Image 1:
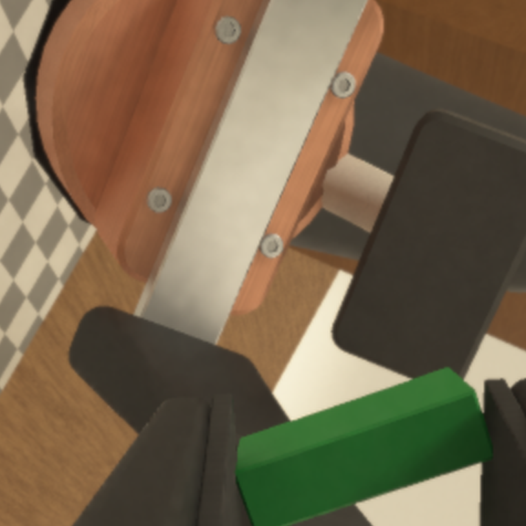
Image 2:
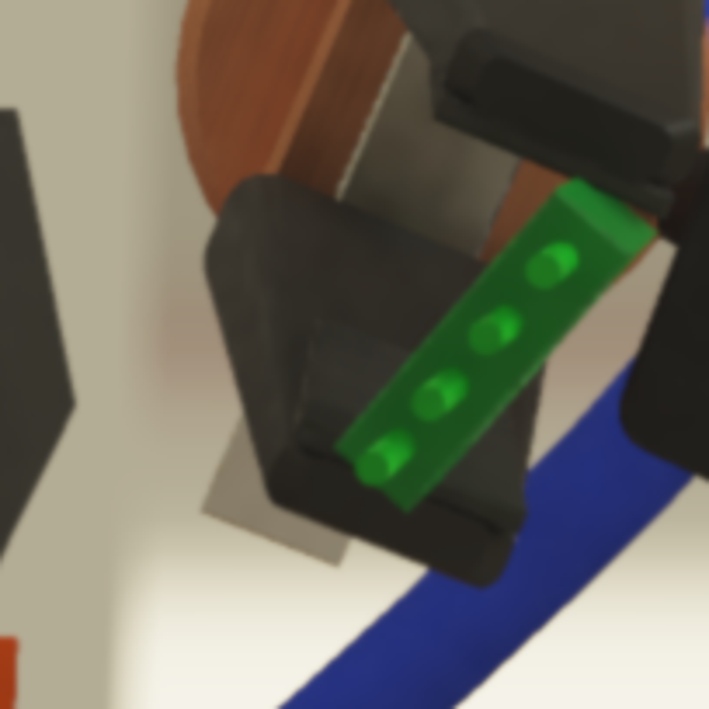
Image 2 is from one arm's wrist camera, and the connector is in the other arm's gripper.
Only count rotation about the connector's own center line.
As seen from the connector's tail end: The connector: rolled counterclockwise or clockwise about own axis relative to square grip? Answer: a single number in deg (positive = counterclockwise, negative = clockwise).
+16.2

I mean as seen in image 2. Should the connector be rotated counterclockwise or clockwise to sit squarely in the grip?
counterclockwise

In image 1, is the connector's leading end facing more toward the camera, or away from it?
away

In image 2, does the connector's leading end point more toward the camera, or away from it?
toward

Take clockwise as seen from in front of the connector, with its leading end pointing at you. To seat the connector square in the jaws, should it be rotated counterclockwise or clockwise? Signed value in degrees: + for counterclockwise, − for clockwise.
+16.2

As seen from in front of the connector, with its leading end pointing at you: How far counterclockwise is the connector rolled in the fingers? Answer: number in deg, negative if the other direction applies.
-16.2
